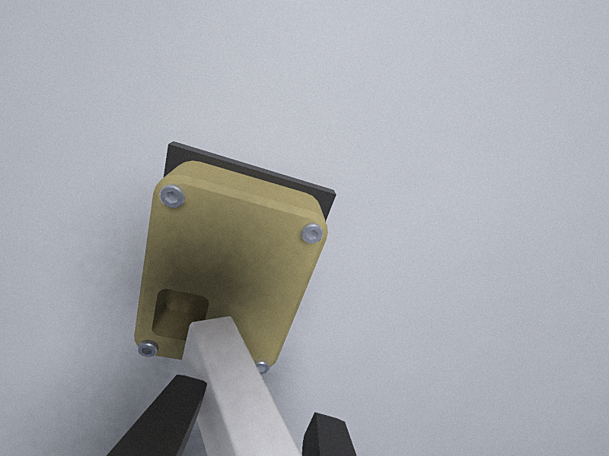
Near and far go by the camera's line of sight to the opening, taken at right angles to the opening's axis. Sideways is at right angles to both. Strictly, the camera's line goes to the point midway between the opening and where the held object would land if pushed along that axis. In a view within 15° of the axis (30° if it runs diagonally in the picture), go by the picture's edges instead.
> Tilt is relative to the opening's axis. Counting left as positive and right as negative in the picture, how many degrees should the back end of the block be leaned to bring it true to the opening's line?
27.6°
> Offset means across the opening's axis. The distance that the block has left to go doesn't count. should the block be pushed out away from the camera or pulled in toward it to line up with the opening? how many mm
pushed out away from the camera, 6.8 mm
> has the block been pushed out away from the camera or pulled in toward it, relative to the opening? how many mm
pulled in toward the camera, 6.8 mm
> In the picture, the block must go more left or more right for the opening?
More left
